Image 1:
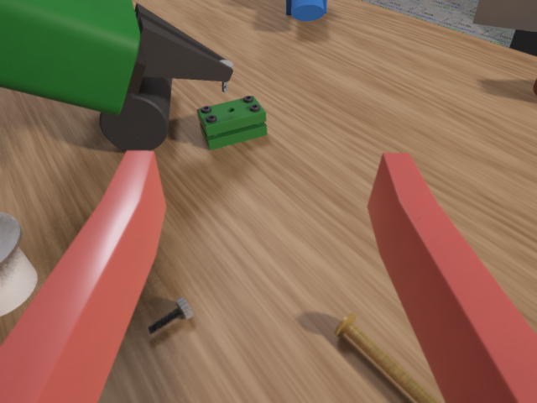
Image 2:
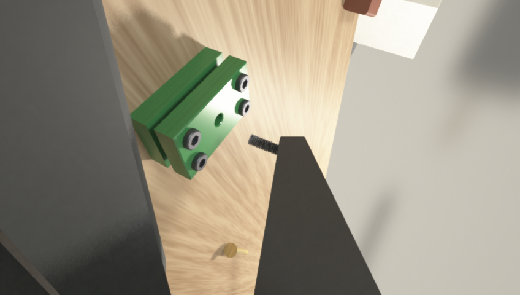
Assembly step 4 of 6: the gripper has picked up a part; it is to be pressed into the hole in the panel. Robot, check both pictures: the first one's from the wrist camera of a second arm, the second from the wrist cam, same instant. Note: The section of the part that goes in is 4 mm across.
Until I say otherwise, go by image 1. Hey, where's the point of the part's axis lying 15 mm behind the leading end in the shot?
(225,69)

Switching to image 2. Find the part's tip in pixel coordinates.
(250,139)

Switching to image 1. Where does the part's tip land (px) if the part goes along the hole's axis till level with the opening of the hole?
(227,110)

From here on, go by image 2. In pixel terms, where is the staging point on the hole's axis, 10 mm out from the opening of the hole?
(242,130)

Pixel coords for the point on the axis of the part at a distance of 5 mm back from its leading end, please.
(263,144)

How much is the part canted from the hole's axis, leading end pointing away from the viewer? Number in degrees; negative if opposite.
-9

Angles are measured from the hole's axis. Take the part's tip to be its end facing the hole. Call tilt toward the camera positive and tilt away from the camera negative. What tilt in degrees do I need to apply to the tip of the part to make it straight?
-9°

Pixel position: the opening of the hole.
(219,120)

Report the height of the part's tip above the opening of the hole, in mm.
14.1 mm

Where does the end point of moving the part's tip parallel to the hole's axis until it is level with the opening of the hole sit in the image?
(216,123)

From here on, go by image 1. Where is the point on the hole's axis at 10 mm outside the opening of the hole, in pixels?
(228,96)

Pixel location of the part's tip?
(224,91)

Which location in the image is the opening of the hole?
(230,109)

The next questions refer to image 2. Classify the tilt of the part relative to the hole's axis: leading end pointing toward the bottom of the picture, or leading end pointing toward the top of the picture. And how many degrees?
down, 2 deg

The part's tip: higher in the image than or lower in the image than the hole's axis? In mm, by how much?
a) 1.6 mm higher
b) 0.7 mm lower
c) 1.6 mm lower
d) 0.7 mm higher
c

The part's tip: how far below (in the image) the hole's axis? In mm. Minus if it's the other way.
+1.6
